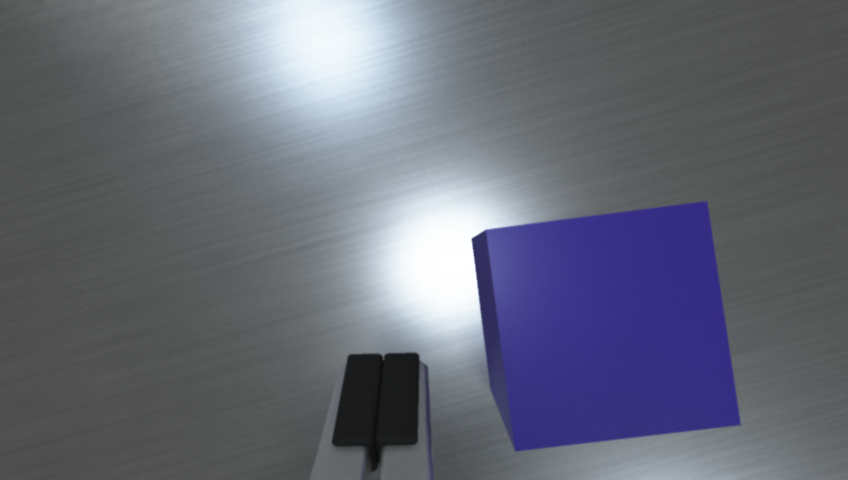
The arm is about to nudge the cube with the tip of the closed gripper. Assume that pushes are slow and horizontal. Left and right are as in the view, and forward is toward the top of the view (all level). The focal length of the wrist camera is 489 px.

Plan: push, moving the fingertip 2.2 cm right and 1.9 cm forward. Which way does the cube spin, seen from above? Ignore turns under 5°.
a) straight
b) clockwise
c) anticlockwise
b

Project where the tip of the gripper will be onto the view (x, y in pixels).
(507, 262)

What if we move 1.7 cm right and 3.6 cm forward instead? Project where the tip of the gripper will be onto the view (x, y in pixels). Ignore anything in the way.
(480, 170)

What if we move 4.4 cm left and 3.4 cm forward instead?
(149, 178)

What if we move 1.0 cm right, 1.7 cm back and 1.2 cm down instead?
(440, 441)
